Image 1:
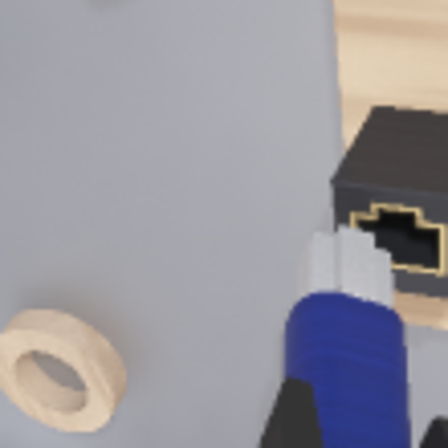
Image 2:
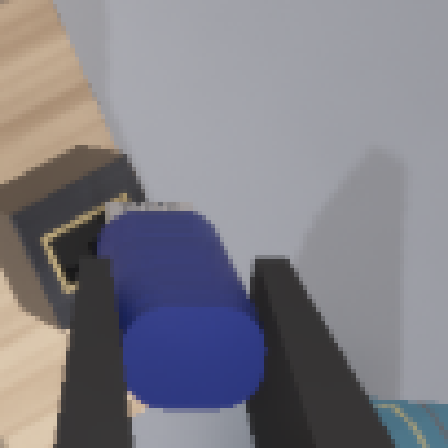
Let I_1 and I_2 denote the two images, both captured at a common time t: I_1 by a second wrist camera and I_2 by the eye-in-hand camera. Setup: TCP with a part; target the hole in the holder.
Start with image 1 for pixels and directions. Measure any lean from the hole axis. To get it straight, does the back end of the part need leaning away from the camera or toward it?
Away from the camera

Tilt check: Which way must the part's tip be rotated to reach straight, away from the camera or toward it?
The tip must be rotated 8° toward the camera.

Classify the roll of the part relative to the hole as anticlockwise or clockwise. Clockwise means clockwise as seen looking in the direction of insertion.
Clockwise

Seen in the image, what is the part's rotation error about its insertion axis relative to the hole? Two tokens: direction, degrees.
clockwise 24

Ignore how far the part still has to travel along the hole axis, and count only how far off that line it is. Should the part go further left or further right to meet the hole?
right

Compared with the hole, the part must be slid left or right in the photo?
Right

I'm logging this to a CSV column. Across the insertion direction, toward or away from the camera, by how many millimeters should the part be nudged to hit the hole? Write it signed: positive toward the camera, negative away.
2.8

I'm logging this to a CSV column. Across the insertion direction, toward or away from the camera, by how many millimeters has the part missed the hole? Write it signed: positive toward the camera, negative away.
-2.8
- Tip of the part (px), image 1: (343, 258)
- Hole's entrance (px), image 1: (398, 243)
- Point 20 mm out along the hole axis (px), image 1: (353, 334)
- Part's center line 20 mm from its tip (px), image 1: (344, 352)
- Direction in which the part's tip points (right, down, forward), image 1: [0.07, -0.70, 0.71]
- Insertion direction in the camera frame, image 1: [0.39, -0.67, 0.63]
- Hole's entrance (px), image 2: (95, 243)
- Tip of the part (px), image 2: (147, 224)
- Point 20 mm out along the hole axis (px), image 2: (151, 263)
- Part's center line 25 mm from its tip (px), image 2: (165, 277)
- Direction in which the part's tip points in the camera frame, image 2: [0.00, -0.28, 0.96]
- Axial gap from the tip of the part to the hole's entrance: 4.6 mm
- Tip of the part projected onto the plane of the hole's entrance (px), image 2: (134, 220)
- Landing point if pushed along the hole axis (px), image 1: (354, 238)

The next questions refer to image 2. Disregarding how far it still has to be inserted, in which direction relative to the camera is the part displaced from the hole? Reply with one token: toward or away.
away

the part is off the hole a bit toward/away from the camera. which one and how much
away, 4.5 mm
